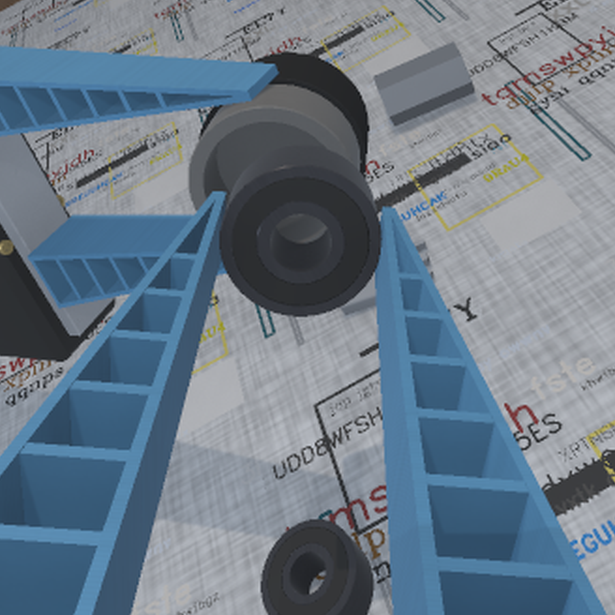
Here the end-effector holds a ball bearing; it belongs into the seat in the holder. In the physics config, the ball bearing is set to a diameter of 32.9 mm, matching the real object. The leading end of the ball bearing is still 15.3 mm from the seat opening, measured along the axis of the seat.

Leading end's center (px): (301, 216)
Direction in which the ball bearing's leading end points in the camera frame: [-0.04, -0.24, 0.97]
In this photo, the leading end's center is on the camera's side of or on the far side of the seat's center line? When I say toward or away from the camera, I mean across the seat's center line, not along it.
Camera's side
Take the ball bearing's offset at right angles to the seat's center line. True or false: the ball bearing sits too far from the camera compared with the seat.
False
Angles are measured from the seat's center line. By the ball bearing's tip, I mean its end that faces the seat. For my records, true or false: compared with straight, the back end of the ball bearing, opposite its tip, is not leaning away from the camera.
True
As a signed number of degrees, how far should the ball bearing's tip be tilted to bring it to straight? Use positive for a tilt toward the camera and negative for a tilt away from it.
+9°
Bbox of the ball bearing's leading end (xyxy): [227, 145, 375, 284]
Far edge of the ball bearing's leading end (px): (283, 282)
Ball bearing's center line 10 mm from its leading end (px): (301, 233)
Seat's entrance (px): (272, 186)
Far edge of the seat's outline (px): (256, 244)
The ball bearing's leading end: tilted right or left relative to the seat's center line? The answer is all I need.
Left
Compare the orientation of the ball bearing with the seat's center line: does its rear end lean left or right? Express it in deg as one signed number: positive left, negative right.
-3
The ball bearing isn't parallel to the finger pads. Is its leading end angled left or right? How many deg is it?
1° left
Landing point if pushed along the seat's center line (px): (309, 186)
